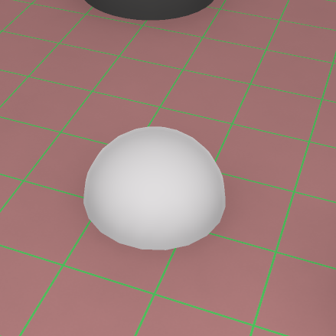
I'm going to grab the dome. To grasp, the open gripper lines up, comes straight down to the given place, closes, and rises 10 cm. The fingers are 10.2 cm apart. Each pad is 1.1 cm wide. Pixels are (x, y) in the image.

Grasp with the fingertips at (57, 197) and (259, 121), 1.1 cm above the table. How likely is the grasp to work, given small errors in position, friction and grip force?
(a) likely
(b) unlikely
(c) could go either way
c
